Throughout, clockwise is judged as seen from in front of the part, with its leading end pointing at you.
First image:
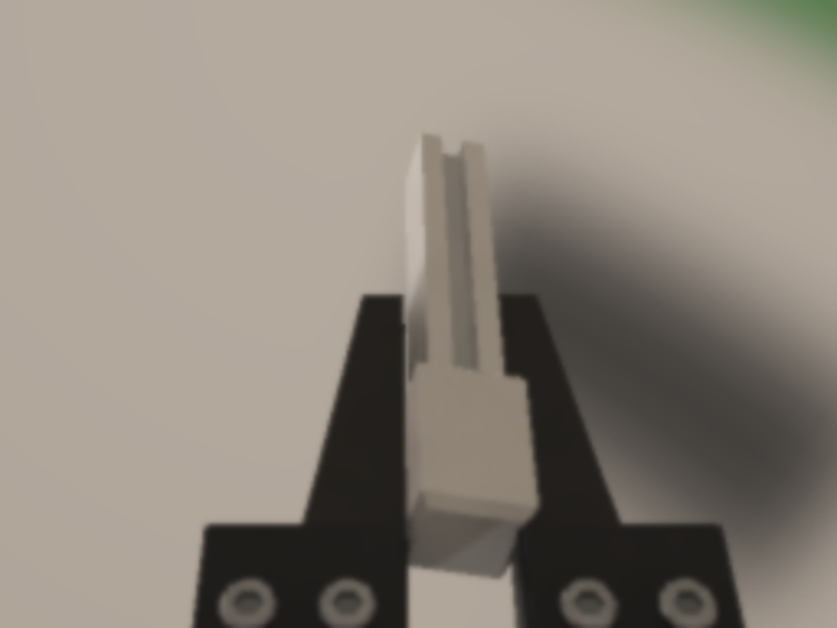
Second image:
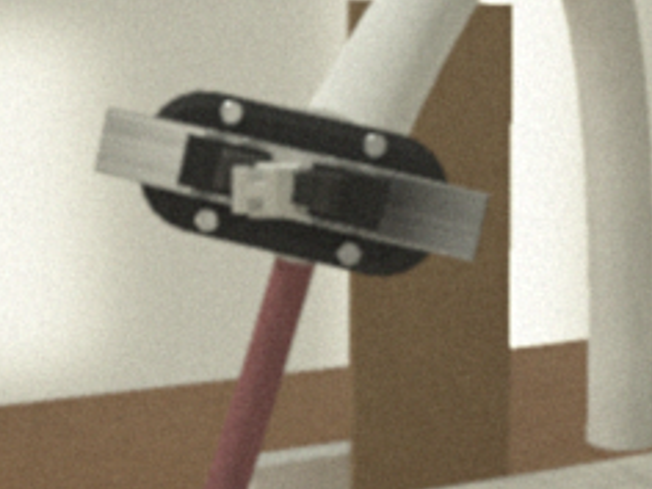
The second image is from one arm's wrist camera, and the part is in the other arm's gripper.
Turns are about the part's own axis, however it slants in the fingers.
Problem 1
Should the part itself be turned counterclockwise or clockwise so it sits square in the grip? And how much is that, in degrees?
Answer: clockwise, 14°
